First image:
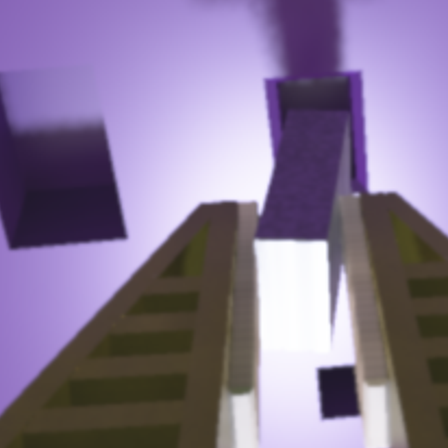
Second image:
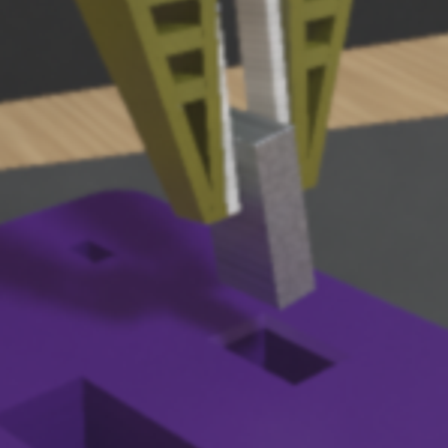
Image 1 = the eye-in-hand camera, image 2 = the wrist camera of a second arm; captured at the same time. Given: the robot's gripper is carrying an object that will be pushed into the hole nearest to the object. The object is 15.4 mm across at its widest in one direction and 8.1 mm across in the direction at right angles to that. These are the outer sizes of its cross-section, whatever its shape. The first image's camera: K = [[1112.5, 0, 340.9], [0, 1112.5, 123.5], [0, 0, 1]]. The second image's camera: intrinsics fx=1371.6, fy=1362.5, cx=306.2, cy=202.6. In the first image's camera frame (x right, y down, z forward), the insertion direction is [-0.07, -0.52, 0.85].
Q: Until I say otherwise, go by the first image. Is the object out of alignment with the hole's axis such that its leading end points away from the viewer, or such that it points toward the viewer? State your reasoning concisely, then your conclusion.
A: Leading end at [320, 159]
30 mm back along its center line: [293, 296]
If it were straight, that would be at [334, 306]
The difference has a component of 11.8 px toward the viewer
At about 6.8 px/mm, that's 11.8 / 6.8 = 1.7 mm
Its rear end leans asin(1.7 / 30) = 3° that way, so its leading end points away from the viewer
Answer: away
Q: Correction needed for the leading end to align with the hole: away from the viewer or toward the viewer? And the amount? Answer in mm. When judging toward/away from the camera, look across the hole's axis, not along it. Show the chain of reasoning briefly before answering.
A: The first image: leading end at [320, 159], hole at [318, 137]
The second image: leading end at [266, 285], hole at [278, 347]
Let g be the gap along the axis, d the offset away from the first image's camera, and s the offset to the right in the first image
s ≈ 0.0 mm
In the first image it looks 3.0 mm out along the axis: 0.54 g + 0.84 d = 3.0
In the second image it looks 10.5 mm out along the axis: 0.87 g - 0.35 d + 0.36 s = 10.5
Solving: g = 10.7 mm, d = -3.3 mm
Answer: away, 3.3 mm
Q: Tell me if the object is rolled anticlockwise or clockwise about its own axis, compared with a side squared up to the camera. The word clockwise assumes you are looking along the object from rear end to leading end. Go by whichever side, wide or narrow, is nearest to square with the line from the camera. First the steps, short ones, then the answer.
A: Across its leading end, its midline runs from [290, 159] to [350, 160]
Square to the camera, that would run from [291, 154] to [349, 165]
So it's rolled about 11° anticlockwise
Answer: anticlockwise
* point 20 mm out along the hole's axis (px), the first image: [326, 219]
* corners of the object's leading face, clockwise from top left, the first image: [288, 109], [349, 110], [351, 208], [293, 206]
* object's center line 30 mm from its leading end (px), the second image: [241, 125]
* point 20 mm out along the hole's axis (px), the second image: [281, 242]
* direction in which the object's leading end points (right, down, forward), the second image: [0.12, 0.88, 0.46]
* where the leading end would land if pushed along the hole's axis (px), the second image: [265, 340]
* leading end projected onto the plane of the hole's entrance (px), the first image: [316, 118]
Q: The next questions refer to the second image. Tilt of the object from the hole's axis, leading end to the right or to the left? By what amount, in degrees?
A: right, 8°
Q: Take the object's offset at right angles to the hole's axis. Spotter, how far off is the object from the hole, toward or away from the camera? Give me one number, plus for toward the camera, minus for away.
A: -2.3 mm
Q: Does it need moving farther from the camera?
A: No.
